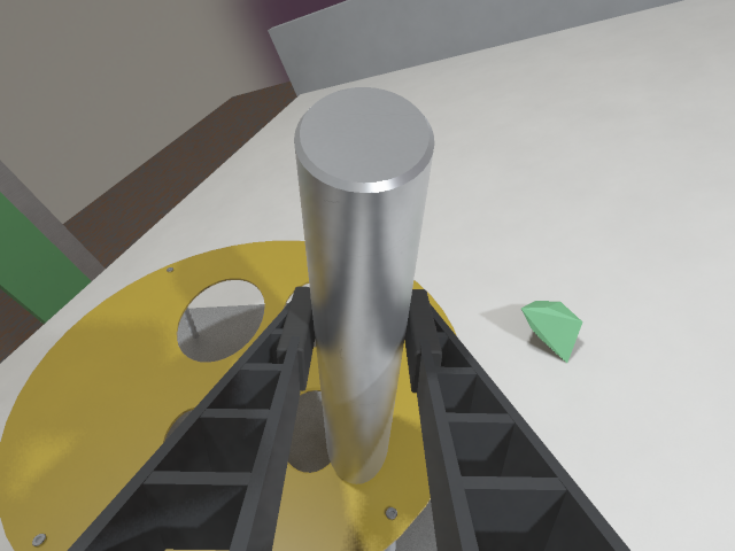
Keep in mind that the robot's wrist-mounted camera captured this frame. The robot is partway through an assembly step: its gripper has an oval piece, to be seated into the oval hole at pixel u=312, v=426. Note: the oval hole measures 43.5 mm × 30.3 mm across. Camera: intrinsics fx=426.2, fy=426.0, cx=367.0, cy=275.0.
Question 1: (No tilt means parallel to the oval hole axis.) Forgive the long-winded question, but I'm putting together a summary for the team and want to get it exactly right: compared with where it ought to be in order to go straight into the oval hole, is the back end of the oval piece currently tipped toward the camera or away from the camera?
Toward

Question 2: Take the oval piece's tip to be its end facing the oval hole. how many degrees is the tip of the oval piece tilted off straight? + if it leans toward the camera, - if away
-8°

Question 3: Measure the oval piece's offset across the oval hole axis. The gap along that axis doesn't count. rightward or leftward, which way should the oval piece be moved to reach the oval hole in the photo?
leftward

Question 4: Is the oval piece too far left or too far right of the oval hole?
right

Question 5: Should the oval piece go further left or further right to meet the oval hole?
left

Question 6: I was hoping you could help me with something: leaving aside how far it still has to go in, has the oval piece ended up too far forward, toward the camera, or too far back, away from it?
forward

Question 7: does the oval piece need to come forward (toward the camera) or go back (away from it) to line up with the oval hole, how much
back, 11.1 mm

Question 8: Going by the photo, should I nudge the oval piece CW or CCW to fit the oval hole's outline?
Nudge it 4° CCW.

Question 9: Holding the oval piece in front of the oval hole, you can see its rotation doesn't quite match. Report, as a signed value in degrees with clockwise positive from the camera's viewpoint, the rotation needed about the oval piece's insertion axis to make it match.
-4 degrees
